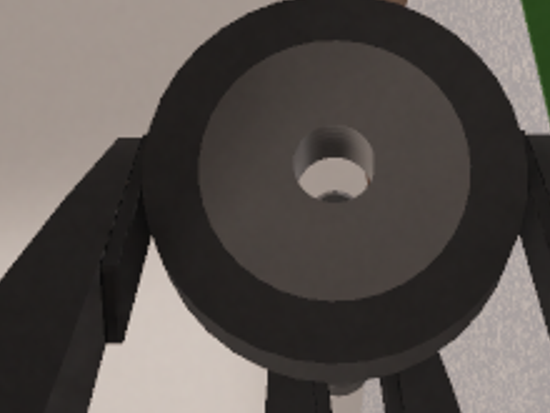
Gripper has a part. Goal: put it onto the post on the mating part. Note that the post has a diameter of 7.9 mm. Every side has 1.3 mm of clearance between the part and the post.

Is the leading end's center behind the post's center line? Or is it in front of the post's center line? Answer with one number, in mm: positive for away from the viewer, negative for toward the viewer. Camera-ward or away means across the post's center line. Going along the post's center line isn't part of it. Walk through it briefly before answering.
Leading end at (334, 194), post at (335, 216)
Gap along the axis ≈ 2.4 mm
Pushed straight on, it lands at (334, 199)
Its miss has a component of 16.3 px away from the viewer
Scale that way ≈ 6.98 px/mm
Offset = 16.3 / 6.98 = 2.3 mm
So: 2.3
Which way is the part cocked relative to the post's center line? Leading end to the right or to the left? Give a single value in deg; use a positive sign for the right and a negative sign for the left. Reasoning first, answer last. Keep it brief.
Leading end at (334, 194)
10 mm back along its center line: (334, 168)
If it were straight, that would be at (333, 168)
The difference has a component of 0.4 px to the right
At about 7.62 px/mm, that's 0.4 / 7.62 = 0.1 mm
Its rear end leans asin(0.1 / 10) = 1° that way, so its leading end points to the left
So: -1
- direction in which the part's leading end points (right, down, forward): [0.02, 0.52, 0.85]
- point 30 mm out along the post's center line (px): (333, 133)
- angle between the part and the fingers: 48°
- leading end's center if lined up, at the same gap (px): (335, 210)
